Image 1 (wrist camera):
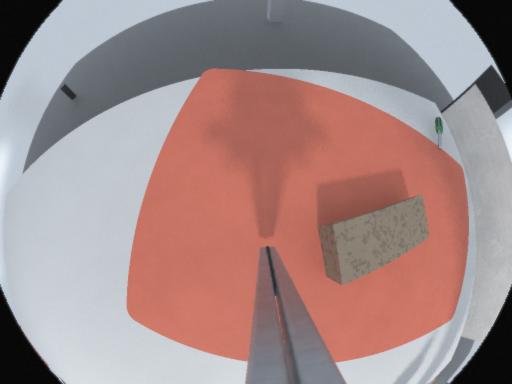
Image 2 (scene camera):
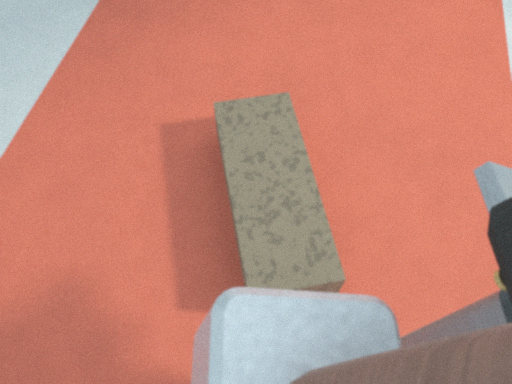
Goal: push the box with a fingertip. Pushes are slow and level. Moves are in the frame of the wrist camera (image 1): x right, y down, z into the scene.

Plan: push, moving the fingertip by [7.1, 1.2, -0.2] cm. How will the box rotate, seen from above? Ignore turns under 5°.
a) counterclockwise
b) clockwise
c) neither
a

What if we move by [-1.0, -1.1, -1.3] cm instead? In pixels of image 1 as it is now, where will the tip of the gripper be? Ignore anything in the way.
[253, 241]
